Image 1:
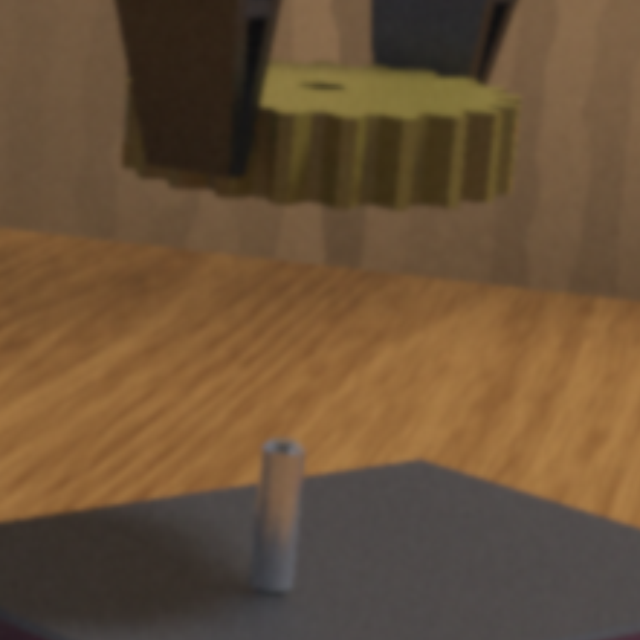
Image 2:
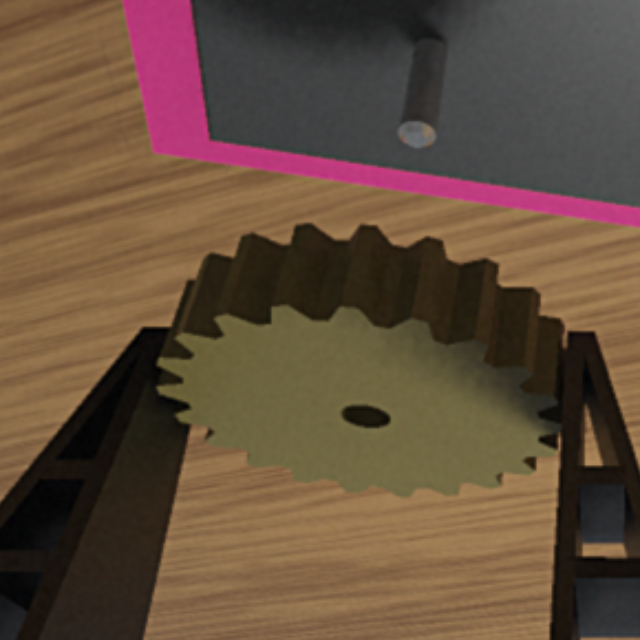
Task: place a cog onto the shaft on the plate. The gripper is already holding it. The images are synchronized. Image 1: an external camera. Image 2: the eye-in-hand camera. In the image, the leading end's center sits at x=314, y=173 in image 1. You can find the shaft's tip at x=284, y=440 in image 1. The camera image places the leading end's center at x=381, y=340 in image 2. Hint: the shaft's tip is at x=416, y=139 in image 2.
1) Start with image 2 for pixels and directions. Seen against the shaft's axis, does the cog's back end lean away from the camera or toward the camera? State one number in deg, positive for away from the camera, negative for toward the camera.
+1
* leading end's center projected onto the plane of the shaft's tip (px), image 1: x=289, y=441
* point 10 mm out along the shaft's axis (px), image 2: x=407, y=187
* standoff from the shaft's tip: 37 mm
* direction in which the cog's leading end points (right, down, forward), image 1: [-0.04, 0.96, 0.26]

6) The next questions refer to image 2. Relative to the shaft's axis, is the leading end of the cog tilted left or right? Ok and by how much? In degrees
right, 2 deg

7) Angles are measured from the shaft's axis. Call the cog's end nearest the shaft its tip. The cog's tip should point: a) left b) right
a
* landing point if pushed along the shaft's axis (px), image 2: x=416, y=143
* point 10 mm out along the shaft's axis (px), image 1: x=291, y=369

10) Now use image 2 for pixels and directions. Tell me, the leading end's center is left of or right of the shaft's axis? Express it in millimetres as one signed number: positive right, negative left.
0

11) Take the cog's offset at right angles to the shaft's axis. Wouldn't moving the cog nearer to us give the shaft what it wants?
Yes

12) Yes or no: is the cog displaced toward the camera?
No
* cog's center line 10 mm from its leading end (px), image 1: x=320, y=98
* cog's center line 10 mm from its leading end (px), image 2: x=368, y=405

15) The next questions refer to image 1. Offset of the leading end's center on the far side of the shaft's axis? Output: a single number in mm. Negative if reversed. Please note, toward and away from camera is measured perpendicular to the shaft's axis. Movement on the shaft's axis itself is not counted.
-1
